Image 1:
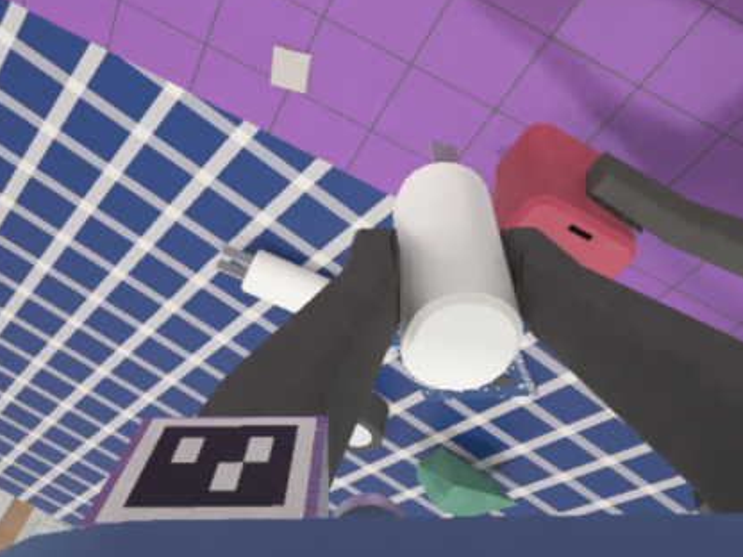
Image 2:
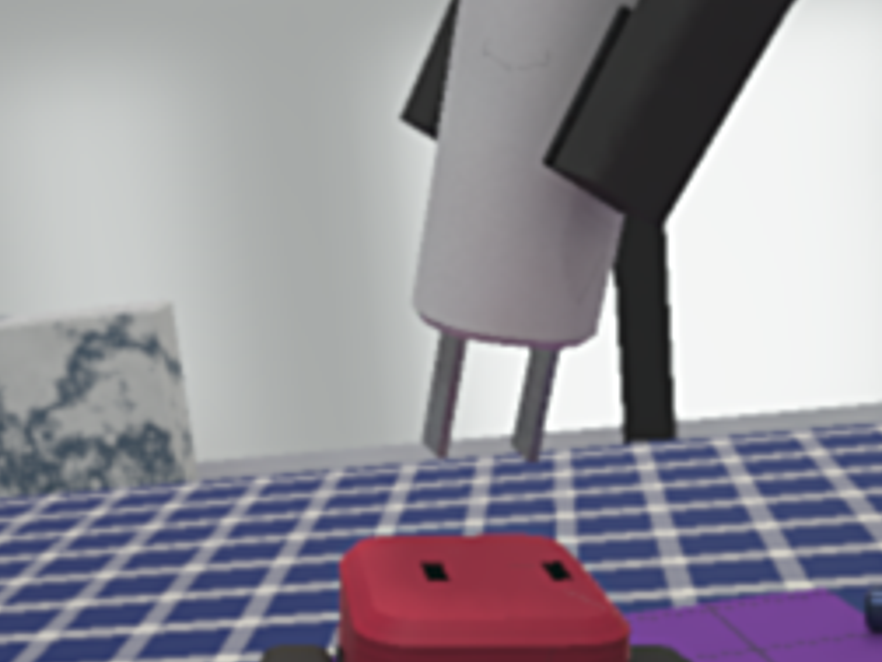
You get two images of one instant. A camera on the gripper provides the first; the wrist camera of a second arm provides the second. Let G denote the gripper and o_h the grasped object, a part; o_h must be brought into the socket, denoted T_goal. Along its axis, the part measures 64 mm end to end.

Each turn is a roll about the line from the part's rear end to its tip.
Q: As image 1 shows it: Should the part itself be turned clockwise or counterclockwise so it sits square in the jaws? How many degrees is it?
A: Counterclockwise, 16°
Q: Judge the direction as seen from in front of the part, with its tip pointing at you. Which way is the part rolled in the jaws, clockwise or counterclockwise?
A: Counterclockwise
